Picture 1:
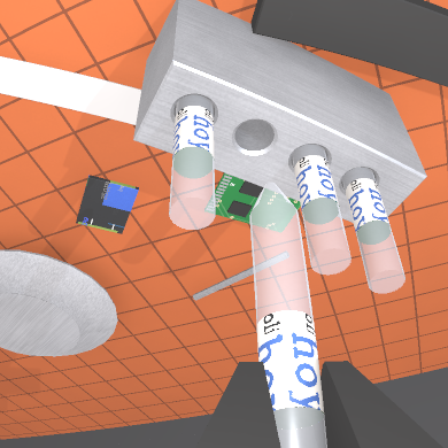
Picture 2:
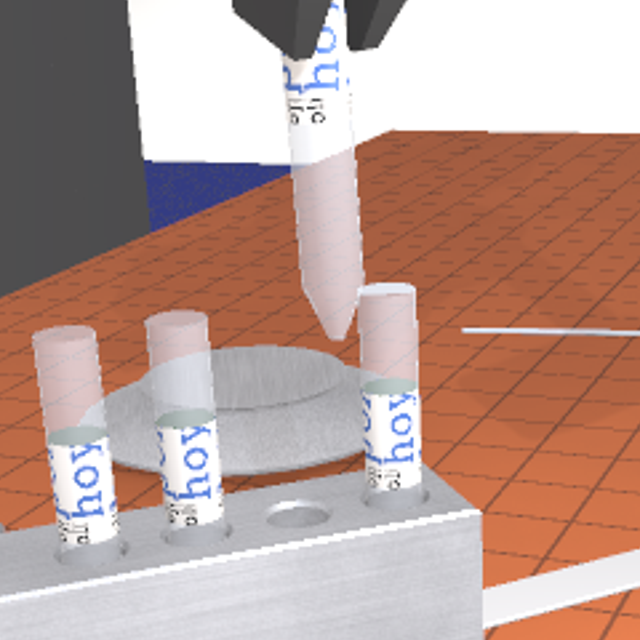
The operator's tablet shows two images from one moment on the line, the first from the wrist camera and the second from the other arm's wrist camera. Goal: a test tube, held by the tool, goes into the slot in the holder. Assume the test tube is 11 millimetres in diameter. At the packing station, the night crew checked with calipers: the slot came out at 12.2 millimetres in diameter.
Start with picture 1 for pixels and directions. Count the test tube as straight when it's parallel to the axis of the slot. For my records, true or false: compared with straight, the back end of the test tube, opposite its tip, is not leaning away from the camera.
False
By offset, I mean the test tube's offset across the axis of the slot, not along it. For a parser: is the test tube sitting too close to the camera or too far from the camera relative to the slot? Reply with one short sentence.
It is too close to the camera.
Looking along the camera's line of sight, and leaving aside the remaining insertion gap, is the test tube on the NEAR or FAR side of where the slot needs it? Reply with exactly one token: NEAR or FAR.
NEAR
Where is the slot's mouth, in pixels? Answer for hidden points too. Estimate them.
x=254, y=137
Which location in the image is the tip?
x=270, y=186
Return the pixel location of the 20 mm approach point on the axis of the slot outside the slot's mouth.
x=259, y=180
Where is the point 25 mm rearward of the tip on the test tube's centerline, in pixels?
x=279, y=270
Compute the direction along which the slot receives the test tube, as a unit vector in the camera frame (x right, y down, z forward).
[0.02, -0.78, 0.63]
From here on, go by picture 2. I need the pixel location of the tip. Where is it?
x=337, y=338
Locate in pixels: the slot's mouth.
x=297, y=514
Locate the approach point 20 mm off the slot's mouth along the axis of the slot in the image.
x=291, y=417
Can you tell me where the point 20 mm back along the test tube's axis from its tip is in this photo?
x=328, y=226
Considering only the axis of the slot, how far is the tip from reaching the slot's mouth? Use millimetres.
37.9 mm
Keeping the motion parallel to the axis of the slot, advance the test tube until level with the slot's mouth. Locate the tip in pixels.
x=347, y=532
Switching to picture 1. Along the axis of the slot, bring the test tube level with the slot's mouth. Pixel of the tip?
x=258, y=99
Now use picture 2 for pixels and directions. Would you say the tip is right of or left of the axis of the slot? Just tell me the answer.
Right
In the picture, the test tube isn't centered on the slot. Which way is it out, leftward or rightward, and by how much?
Rightward, 9.4 mm
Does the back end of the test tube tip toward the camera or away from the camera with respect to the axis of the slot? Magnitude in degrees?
Away, 2 degrees
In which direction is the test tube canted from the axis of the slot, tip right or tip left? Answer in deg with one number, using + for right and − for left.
1
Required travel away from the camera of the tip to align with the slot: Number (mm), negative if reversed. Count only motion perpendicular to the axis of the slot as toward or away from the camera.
10.5
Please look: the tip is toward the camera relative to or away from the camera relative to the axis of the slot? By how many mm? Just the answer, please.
Toward, 10.5 mm
